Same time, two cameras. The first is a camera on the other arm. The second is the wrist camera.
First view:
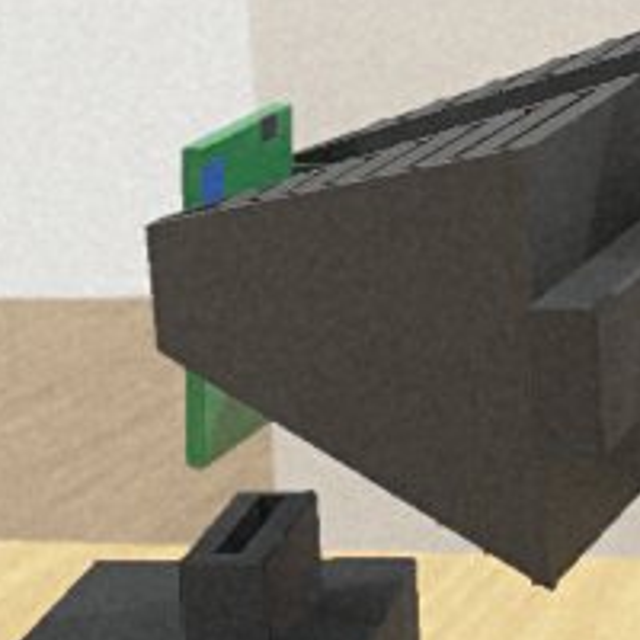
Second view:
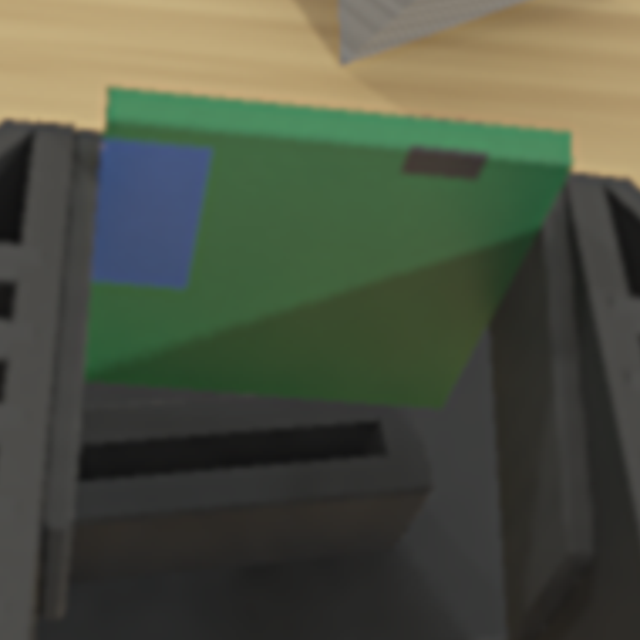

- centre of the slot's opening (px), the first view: (250, 523)
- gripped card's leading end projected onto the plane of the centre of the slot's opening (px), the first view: (246, 519)
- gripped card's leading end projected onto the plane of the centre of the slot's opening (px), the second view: (241, 440)
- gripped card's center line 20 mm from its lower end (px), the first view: (239, 243)
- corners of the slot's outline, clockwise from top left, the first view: (258, 496), (285, 496), (241, 552), (213, 553)
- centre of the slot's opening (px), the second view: (217, 451)
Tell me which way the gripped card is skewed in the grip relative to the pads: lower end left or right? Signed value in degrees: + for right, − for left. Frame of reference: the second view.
0
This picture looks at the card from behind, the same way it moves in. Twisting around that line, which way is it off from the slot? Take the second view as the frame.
Clockwise.
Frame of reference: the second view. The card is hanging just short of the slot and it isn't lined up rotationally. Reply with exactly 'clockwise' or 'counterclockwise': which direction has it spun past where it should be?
clockwise
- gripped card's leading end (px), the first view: (241, 436)
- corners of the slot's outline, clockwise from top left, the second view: (39, 447), (380, 419), (388, 455), (44, 485)
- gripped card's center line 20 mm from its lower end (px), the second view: (308, 237)
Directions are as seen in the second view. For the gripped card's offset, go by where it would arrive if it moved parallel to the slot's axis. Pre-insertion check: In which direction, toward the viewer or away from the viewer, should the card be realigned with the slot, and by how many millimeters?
Toward the viewer, 1.5 mm
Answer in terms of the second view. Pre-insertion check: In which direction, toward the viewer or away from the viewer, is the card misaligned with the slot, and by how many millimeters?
Away from the viewer, 1.5 mm
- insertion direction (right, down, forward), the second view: [-0.21, 0.49, 0.85]
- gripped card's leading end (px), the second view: (264, 382)
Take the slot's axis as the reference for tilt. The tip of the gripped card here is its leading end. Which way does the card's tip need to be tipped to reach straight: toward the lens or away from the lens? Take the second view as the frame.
Toward the lens, by 5°.
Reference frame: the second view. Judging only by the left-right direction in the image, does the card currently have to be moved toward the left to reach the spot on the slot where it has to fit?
Yes
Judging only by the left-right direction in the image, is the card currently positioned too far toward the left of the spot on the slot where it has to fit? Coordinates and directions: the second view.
No
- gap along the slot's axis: 8.7 mm
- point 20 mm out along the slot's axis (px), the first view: (239, 329)
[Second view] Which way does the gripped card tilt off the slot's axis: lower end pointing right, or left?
right
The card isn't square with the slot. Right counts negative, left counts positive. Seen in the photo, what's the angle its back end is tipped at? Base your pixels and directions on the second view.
2°
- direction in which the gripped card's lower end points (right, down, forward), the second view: [-0.15, 0.43, 0.89]
